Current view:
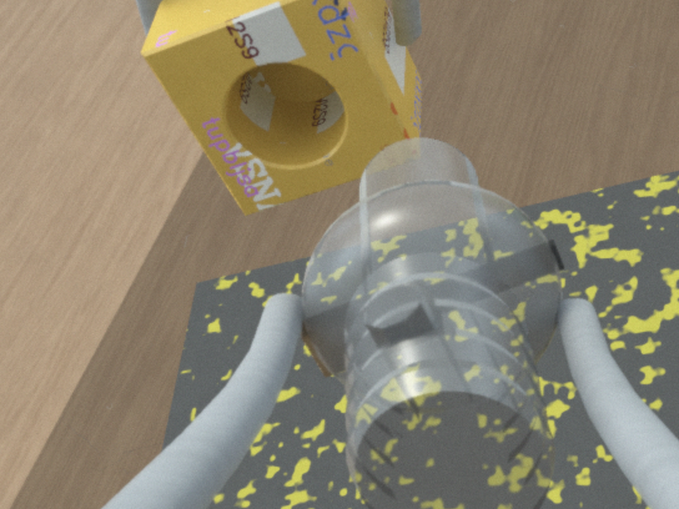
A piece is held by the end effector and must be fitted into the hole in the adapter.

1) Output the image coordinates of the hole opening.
[285, 117]
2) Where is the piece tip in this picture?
[419, 188]
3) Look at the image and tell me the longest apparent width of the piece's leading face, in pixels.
113
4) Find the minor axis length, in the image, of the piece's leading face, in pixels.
98
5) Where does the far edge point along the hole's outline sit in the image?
[282, 166]
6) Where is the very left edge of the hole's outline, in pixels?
[224, 110]
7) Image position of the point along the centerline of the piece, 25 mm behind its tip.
[429, 271]
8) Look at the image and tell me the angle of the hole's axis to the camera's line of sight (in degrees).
33
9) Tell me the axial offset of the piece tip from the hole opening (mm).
27.9
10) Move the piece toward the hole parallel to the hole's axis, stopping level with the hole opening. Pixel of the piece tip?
[421, 100]
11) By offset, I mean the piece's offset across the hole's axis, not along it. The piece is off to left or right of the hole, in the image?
Right
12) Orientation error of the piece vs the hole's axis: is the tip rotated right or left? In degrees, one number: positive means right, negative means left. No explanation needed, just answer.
-3
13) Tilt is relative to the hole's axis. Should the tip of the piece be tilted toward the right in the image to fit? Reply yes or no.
yes
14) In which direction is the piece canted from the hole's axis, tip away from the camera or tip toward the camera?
away
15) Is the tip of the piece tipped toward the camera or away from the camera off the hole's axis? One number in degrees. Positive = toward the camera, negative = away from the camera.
-7
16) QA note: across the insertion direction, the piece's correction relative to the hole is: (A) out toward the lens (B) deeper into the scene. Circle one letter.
B
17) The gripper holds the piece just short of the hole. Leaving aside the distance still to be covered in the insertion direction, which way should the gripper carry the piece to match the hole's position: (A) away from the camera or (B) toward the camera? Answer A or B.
A
